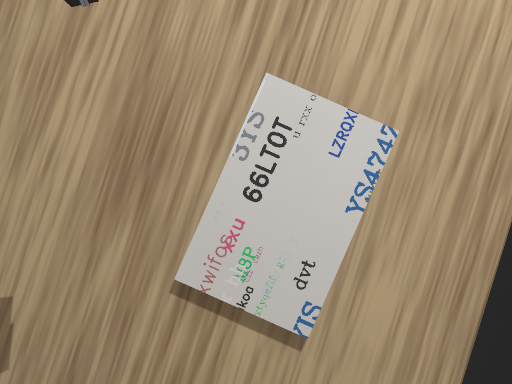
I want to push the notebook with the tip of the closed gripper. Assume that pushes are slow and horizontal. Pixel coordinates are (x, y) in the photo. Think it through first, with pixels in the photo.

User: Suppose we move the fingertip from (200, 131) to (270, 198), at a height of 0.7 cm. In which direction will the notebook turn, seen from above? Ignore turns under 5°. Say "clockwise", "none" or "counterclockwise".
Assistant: Center of mass: (286, 204)
Looking along the push, its line passes 0.4 cm right of the center of mass.
That leaves almost no lever to turn it.
Answer: none
